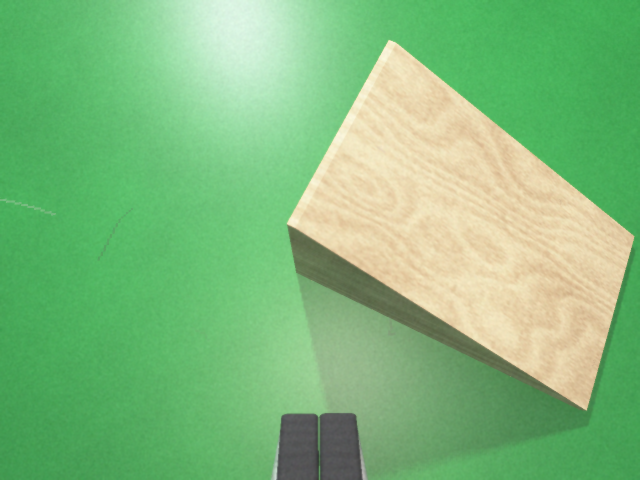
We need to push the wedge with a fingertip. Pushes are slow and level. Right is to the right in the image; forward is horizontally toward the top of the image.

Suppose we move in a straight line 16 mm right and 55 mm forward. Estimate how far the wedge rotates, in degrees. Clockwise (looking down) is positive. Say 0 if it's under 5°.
20
